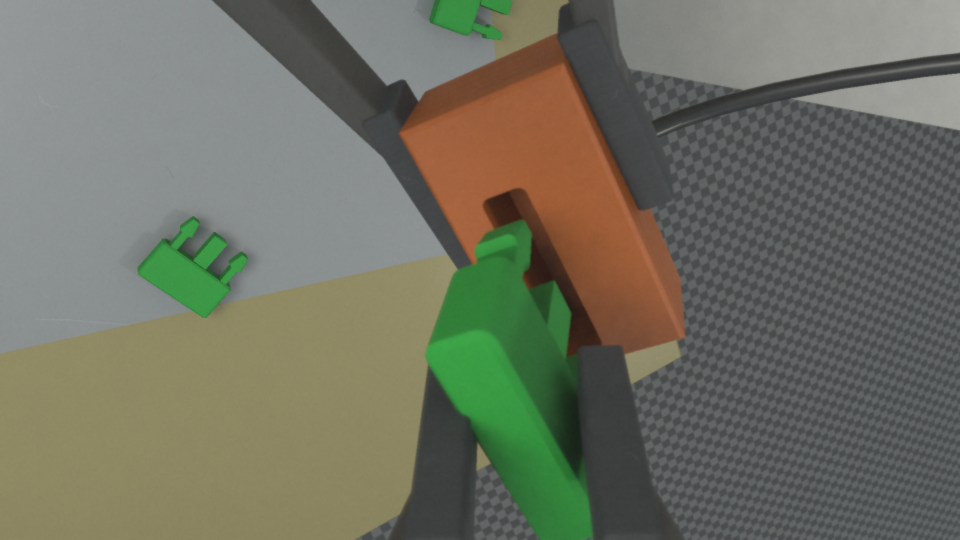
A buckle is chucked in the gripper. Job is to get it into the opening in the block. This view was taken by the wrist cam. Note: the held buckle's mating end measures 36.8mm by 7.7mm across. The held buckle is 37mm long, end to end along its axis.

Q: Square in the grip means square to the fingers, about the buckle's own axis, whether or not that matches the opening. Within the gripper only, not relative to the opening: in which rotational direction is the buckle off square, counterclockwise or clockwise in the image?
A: Counterclockwise
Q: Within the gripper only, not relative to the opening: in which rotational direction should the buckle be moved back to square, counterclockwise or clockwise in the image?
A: Clockwise
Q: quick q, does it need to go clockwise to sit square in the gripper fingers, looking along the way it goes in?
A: yes
